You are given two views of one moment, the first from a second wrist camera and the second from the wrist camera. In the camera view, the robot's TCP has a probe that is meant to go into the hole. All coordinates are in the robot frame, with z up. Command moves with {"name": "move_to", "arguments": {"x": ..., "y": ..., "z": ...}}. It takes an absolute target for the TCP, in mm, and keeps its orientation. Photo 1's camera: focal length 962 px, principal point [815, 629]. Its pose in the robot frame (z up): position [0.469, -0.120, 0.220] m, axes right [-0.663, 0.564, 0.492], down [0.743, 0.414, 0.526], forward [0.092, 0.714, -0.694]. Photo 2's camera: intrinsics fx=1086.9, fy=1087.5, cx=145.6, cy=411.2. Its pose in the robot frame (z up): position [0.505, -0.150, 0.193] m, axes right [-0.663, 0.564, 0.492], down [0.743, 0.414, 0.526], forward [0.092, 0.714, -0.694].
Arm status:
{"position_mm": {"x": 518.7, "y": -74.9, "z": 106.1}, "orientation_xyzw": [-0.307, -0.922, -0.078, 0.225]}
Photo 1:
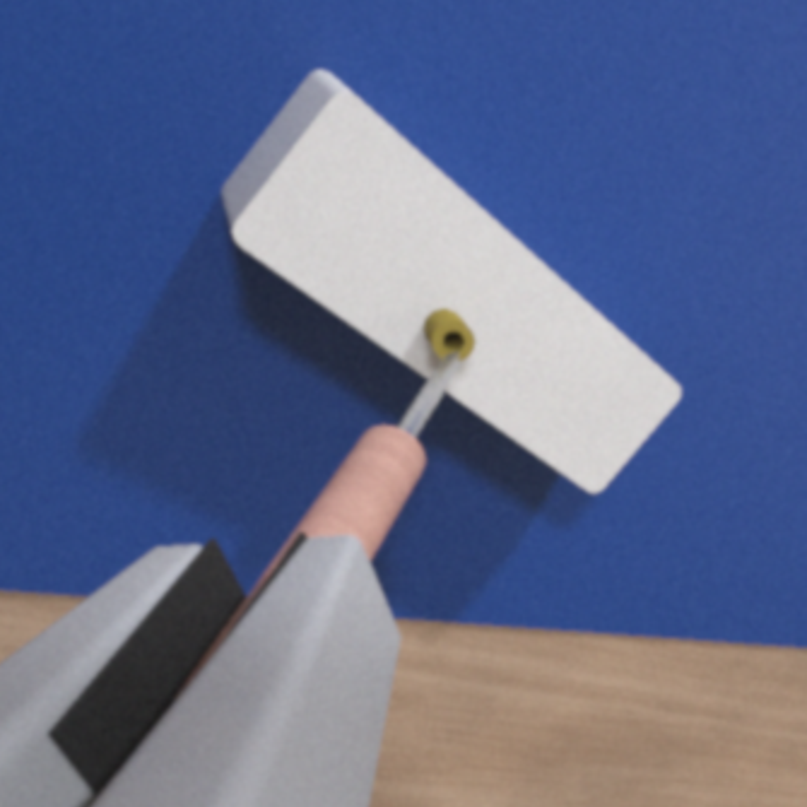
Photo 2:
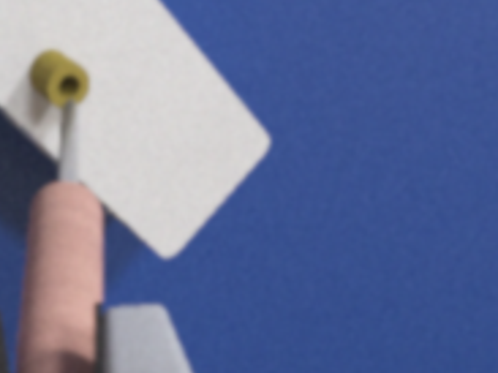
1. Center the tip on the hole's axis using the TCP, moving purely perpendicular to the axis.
{"name": "move_to", "arguments": {"x": 517.5, "y": -76.6, "z": 106.1}}
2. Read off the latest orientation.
[-0.307, -0.922, -0.078, 0.225]
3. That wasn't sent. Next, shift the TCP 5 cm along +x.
{"name": "move_to", "arguments": {"x": 568.7, "y": -74.9, "z": 106.1}}
